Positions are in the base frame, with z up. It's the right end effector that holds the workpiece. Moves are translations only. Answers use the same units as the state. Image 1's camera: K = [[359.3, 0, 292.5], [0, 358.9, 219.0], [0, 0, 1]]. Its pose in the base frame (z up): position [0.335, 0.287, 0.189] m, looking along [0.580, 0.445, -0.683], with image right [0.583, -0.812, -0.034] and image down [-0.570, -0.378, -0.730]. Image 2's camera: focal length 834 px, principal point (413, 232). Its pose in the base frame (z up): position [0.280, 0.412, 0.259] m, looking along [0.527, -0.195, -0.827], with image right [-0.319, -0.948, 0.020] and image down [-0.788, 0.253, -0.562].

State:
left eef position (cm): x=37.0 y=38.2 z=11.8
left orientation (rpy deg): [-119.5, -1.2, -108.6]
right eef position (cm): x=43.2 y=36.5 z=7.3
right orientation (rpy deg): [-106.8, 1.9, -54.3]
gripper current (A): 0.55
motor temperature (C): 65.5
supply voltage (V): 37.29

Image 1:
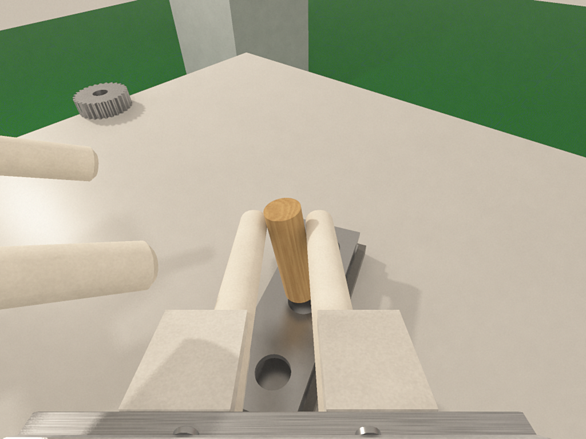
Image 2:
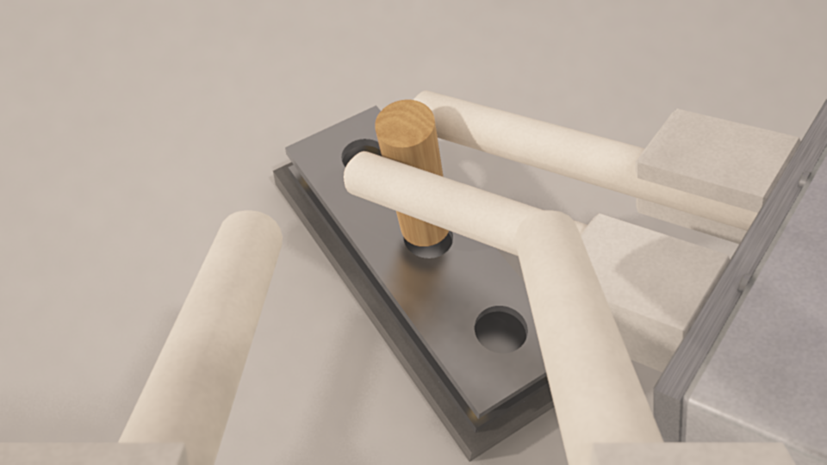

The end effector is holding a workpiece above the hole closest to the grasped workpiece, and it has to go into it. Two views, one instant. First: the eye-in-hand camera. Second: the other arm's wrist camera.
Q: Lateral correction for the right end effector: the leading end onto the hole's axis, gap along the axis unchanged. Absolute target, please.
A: x=43.2 y=36.4 z=7.3
